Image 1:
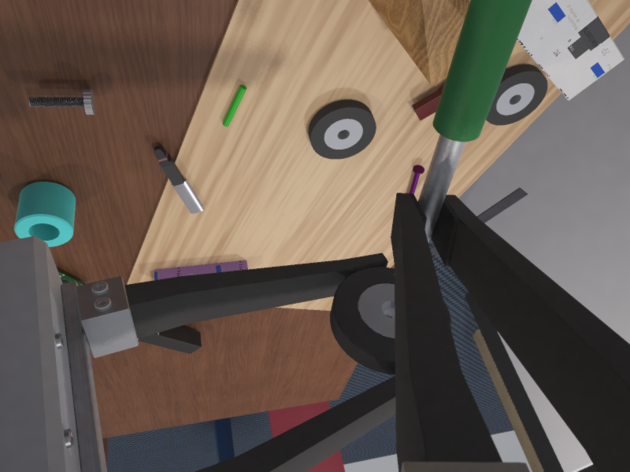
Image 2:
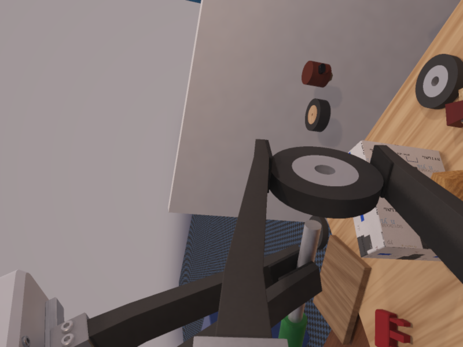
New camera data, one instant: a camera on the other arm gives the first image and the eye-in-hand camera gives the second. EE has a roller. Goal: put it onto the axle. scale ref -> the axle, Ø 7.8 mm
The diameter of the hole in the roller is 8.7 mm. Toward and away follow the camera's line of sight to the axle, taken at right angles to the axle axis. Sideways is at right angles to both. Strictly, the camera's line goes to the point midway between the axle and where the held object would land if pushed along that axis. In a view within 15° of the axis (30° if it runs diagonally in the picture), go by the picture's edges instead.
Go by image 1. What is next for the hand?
It's lined up and straight, so slide it straight on.

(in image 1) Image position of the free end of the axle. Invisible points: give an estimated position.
[404, 276]

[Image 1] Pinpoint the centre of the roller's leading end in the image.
[392, 309]

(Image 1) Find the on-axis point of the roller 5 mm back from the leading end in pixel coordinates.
[389, 317]

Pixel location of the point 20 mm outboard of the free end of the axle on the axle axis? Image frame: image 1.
[392, 310]

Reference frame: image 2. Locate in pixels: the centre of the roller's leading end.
[321, 187]

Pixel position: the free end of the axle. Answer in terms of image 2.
[313, 224]

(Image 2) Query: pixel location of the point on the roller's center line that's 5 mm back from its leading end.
[323, 177]

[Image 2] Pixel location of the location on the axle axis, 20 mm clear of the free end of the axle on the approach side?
[320, 187]

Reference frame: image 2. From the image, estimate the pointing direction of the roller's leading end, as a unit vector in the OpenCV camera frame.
[-0.06, 0.88, 0.48]

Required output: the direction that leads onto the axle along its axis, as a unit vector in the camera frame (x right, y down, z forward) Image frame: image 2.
[-0.05, 0.88, 0.48]

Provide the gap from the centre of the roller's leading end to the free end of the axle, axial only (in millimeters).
19.8

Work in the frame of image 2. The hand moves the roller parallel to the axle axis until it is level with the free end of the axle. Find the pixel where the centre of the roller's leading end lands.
[313, 224]

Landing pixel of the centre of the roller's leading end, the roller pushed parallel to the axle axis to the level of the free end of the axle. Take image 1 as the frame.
[404, 275]
